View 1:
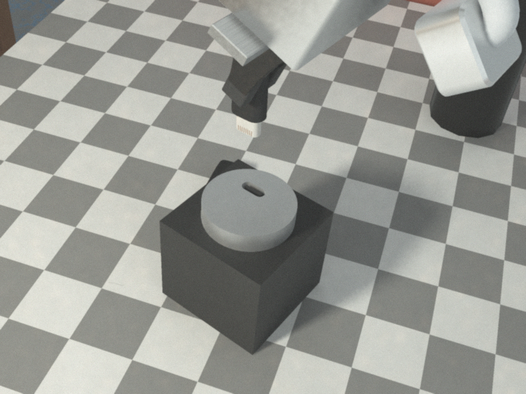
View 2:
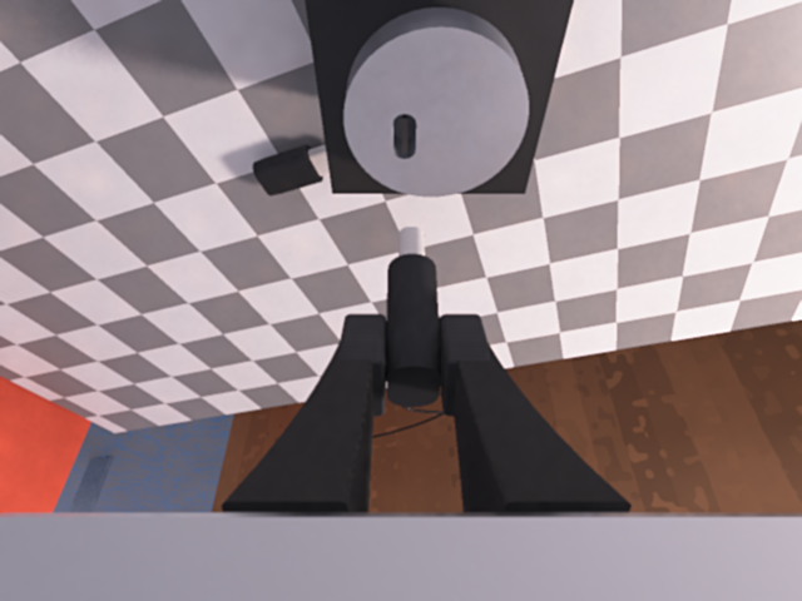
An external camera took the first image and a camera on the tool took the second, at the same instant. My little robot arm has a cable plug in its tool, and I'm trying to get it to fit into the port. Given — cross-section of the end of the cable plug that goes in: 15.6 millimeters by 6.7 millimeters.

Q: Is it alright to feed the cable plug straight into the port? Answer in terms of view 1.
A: No. Tilt the cable plug's back end 2° right, pivoting on its tip. Move the cable plug 5.9 mm right and 2.1 mm to the near side. Then guide it straight in.
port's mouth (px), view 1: (253, 189)
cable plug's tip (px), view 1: (248, 131)
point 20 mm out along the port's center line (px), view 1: (255, 164)
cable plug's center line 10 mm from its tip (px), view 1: (248, 116)
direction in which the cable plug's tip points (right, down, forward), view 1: [-0.04, 0.74, 0.67]
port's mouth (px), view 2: (404, 137)
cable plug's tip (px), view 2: (411, 245)
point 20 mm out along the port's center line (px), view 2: (404, 175)
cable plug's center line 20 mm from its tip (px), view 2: (411, 303)
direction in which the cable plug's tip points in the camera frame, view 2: [0.00, -0.81, 0.59]
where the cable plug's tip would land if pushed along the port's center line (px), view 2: (409, 153)
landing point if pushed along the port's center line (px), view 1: (244, 186)

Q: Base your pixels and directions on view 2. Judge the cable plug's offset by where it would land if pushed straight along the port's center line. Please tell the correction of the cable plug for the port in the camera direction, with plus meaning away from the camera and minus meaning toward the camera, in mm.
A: -6.1 mm

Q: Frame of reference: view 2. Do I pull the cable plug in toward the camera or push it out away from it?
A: Pull it in toward the camera, 6.1 mm.
